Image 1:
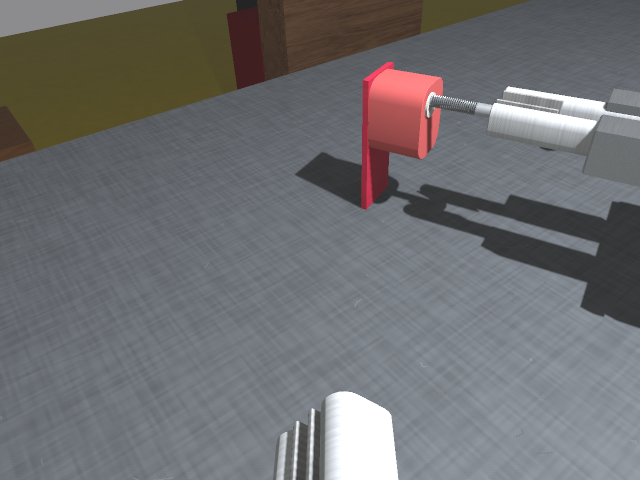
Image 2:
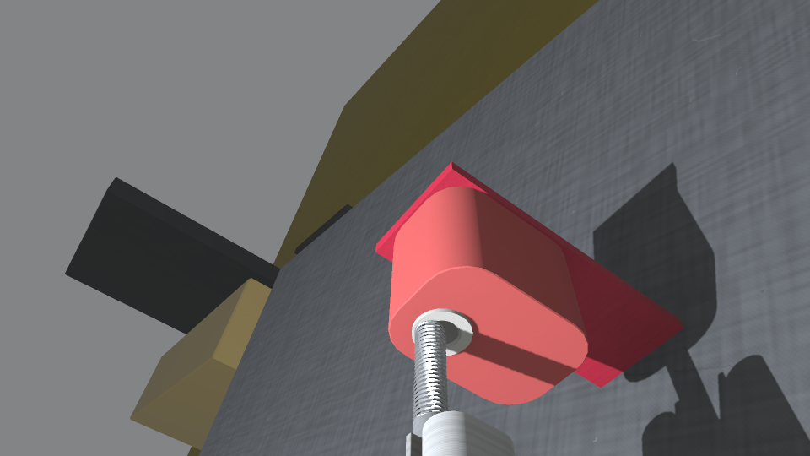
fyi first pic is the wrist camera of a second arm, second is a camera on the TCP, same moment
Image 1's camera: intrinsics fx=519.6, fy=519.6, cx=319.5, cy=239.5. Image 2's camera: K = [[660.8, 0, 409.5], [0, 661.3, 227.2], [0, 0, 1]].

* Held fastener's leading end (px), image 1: x=431, y=100
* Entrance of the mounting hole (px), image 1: x=431, y=105
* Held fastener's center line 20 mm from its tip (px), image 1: x=462, y=106
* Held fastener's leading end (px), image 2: x=430, y=330
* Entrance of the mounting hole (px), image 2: x=442, y=334
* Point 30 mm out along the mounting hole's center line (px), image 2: x=445, y=430
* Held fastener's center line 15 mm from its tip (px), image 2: x=430, y=375
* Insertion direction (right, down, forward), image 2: [0.02, -0.57, 0.82]
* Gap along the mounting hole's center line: 0.000 m
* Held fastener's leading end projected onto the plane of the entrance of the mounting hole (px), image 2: x=430, y=330
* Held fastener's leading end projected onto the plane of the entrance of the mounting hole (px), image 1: x=431, y=100

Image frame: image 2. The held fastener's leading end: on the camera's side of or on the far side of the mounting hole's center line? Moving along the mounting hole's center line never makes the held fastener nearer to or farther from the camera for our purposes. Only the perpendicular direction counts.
Camera's side

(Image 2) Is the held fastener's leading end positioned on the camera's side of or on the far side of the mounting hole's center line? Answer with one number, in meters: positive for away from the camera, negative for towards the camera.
-0.001
